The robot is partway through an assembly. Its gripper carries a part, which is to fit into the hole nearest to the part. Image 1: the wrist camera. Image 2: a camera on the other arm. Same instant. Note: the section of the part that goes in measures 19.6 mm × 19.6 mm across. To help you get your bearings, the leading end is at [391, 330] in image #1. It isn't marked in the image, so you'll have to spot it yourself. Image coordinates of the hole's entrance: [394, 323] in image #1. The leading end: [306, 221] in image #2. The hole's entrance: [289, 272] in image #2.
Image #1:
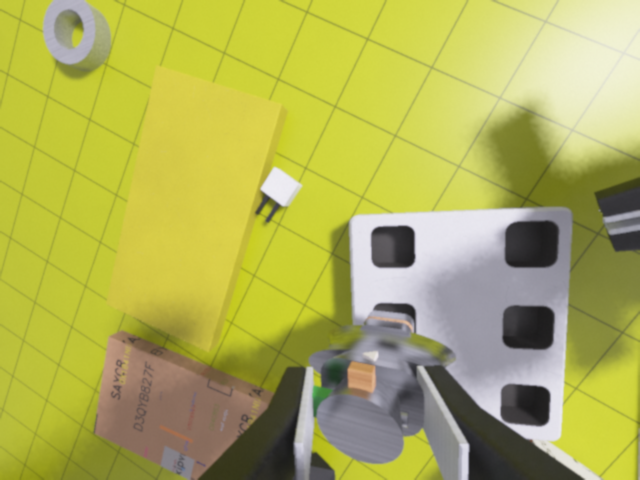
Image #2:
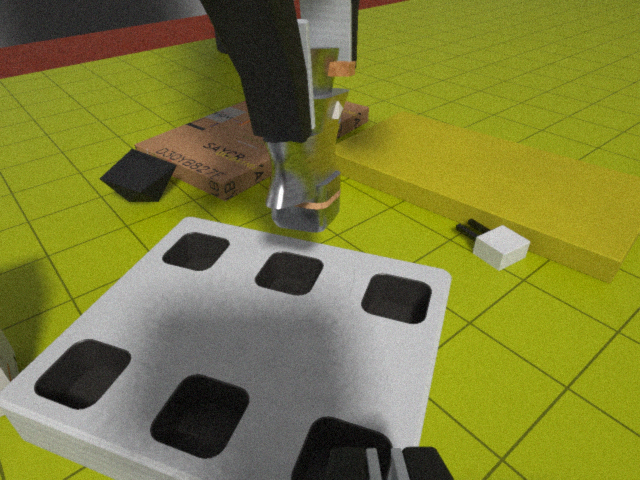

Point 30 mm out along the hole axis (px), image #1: [399, 352]
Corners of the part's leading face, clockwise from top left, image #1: [372, 310], [411, 315], [411, 351], [372, 344]
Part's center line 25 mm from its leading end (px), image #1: [380, 363]
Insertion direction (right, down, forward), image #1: [0.19, -0.12, 0.97]
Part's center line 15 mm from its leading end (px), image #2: [306, 179]
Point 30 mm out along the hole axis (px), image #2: [285, 203]
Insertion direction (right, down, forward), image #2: [0.02, 0.81, 0.59]
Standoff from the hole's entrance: 22.6 mm
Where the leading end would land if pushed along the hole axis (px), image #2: [307, 271]
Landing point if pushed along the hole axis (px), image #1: [388, 311]
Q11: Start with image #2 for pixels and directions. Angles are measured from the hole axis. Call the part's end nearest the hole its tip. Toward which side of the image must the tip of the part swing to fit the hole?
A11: Right
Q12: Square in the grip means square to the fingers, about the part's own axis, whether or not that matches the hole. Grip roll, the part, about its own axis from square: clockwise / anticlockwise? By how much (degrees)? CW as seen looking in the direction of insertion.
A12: 1° anticlockwise
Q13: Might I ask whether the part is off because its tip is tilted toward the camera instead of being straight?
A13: Yes
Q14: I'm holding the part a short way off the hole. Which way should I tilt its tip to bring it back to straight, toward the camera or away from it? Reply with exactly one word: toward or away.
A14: away
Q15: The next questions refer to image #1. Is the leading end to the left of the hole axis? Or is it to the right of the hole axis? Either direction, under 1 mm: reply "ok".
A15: Left
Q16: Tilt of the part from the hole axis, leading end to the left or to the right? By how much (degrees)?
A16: 12° right
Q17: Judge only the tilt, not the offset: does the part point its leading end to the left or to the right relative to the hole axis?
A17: Right
